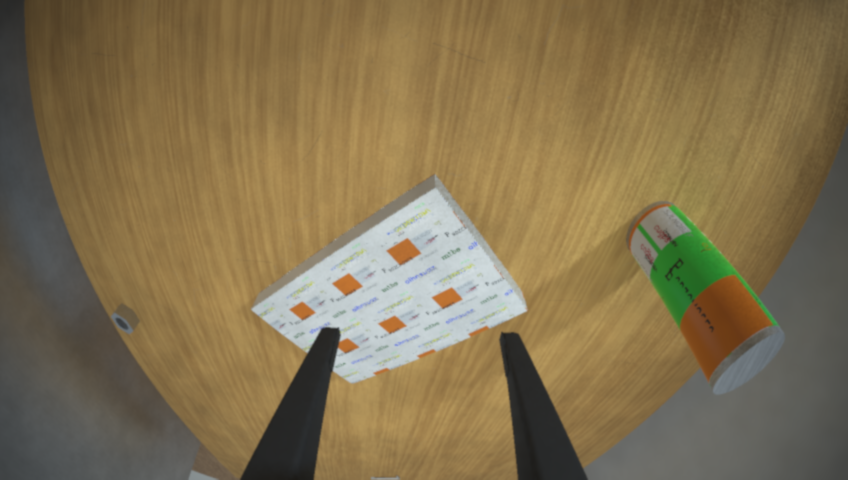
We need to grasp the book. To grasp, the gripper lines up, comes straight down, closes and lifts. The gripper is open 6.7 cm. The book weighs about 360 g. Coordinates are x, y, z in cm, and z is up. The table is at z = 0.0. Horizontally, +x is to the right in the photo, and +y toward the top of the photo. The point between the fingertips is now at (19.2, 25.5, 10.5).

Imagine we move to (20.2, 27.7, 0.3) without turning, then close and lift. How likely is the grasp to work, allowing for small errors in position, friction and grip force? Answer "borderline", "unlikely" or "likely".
unlikely
